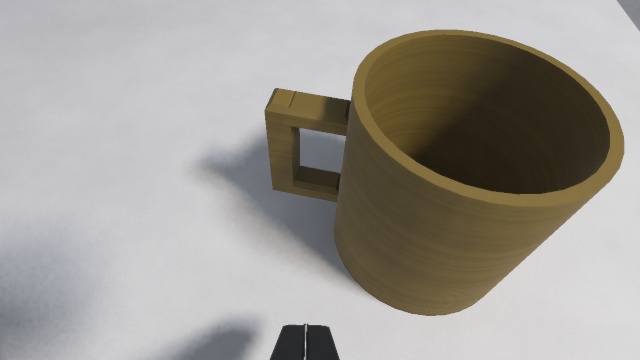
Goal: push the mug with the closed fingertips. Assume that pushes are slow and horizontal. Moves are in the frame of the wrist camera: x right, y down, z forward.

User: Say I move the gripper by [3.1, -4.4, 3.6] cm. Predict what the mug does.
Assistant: It slides, and turns clockwise by about 10° (seen from above).

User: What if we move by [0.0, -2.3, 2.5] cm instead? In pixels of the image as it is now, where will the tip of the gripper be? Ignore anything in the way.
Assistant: [308, 238]
